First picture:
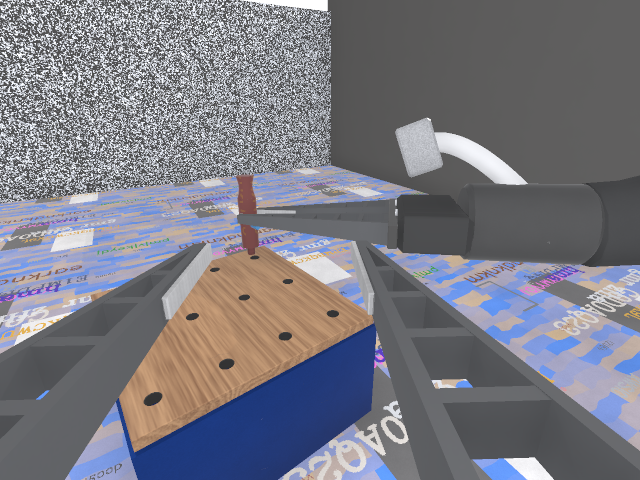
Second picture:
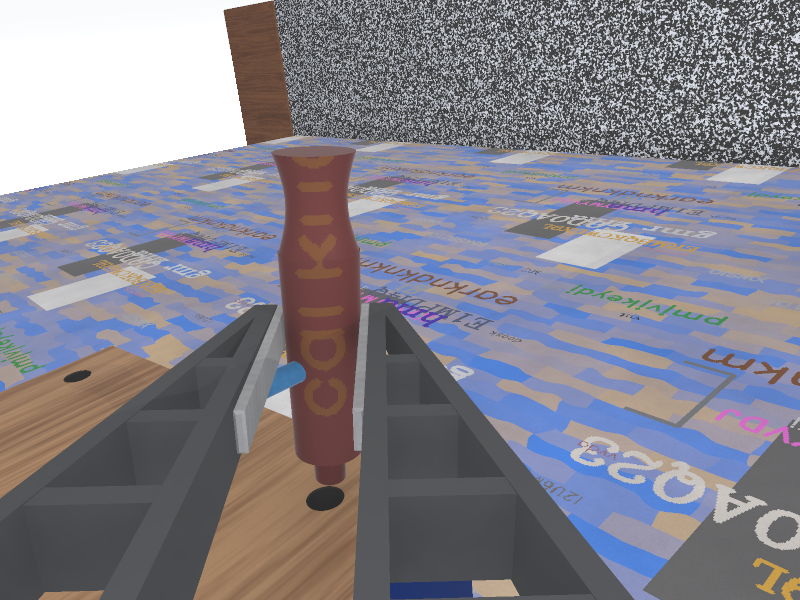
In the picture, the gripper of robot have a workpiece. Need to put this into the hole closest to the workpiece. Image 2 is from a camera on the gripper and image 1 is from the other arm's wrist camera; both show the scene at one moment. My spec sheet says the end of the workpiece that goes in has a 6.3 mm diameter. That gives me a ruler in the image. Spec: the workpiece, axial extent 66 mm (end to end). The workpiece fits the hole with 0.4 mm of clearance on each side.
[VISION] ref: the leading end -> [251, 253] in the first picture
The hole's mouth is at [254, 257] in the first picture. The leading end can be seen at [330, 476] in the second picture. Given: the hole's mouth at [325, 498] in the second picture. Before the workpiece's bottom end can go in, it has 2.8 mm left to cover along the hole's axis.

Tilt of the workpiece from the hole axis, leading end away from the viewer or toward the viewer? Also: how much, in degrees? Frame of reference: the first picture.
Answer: 5° toward

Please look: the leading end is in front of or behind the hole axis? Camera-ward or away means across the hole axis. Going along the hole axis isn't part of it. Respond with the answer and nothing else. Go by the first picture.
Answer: behind

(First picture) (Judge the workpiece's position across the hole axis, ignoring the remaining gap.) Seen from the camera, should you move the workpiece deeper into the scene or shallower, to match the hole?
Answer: Shallower
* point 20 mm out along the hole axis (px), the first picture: [252, 235]
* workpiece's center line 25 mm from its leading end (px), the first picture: [249, 225]
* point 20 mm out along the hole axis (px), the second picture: [311, 412]
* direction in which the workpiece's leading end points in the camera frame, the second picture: [0.01, 0.94, 0.34]
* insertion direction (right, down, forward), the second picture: [0.09, 0.93, 0.37]
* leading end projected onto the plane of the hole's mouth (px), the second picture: [332, 487]
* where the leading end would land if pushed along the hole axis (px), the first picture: [251, 256]

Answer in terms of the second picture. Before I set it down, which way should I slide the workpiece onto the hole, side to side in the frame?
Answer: Left

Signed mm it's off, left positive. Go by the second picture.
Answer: -1.8 mm
